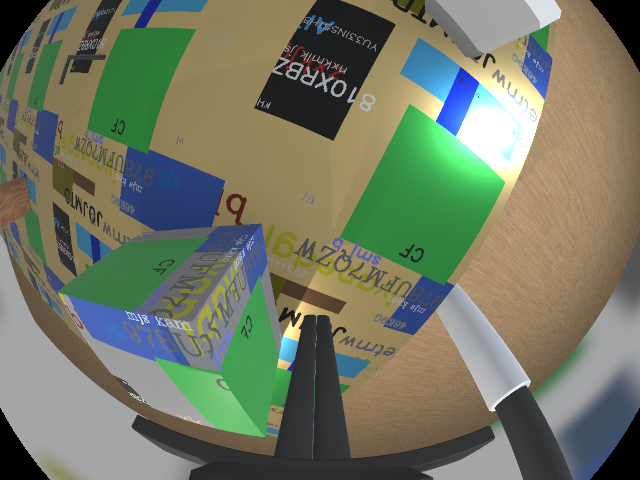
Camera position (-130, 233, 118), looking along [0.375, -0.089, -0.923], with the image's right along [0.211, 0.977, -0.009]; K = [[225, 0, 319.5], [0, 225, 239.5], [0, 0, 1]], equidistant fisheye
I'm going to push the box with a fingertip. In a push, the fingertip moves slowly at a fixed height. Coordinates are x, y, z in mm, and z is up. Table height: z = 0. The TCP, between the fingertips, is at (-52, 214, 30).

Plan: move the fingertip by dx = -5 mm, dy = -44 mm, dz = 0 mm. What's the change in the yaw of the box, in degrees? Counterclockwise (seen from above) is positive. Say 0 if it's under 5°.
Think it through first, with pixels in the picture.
The push goes from (316, 318) to (238, 319).
In the picture, it goes mostly left.
The center of mass is at (183, 327). Projected to the push's height, it's at (190, 316).
The push's line passes through the center of mass.
Pushing left, through the center of mass, slides it with almost no turn.
Answer: 0
